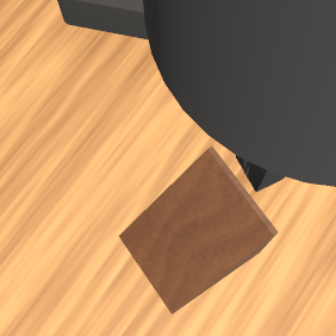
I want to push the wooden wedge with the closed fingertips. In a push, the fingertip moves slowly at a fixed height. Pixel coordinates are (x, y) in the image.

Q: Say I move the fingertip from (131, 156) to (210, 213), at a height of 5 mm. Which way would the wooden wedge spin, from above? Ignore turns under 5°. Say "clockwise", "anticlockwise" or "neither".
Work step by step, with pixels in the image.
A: In the image, it goes mostly right.
The center of mass is at (203, 229). Projected to the push's height, it's at (202, 233).
The push's line passes above the center of mass.
Pushing right, above the center of mass, turns it clockwise.
Answer: clockwise
